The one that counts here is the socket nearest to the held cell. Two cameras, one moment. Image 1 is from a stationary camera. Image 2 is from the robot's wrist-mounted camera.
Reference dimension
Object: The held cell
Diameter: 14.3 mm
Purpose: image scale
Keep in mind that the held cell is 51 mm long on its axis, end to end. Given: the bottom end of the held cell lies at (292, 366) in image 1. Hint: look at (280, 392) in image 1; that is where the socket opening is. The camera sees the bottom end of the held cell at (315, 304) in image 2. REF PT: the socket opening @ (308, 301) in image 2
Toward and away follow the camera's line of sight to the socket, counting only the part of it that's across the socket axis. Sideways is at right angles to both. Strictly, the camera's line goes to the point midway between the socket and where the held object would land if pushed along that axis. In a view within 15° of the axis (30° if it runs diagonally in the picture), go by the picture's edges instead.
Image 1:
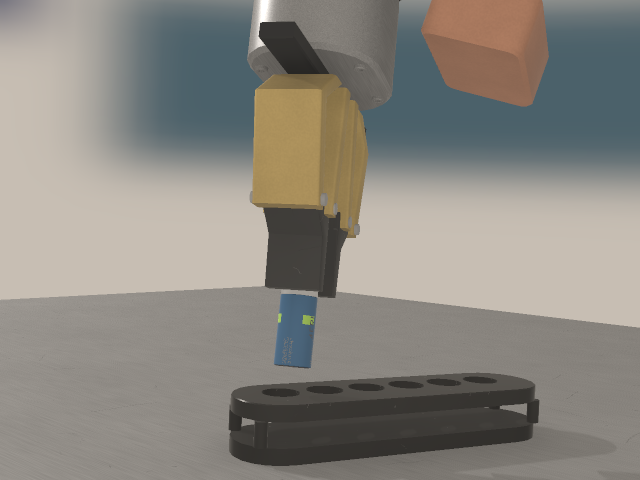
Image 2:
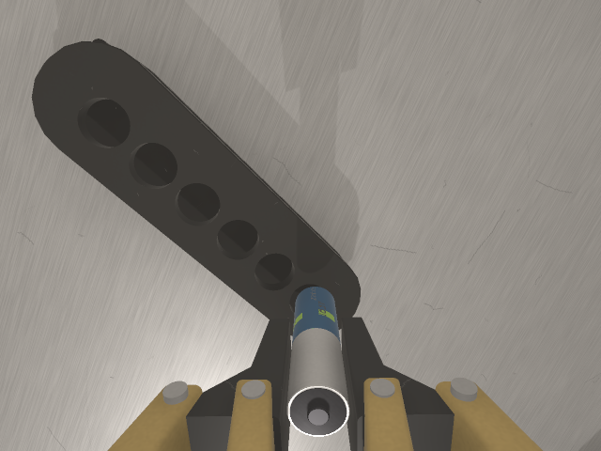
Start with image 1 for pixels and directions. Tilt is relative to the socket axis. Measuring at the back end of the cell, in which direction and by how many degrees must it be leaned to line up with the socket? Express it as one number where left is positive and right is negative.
+4°

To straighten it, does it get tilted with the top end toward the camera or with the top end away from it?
Top toward

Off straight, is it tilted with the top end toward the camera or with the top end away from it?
Top away

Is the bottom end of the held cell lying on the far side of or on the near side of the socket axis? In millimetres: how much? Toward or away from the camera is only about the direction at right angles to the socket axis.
1.7 mm to the near side

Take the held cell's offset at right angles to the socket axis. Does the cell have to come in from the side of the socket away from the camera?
No

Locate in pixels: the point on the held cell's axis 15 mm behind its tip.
(296, 327)

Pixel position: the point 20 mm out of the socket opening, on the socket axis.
(282, 340)

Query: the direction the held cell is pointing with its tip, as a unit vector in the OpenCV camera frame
[-0.09, 0.98, -0.17]

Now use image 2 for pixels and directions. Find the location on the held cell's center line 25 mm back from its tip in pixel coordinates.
(316, 345)

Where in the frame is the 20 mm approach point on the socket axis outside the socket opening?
(320, 329)

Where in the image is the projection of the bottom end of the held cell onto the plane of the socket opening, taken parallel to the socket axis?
(309, 291)

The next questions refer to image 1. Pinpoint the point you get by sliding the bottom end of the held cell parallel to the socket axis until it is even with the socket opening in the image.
(291, 393)
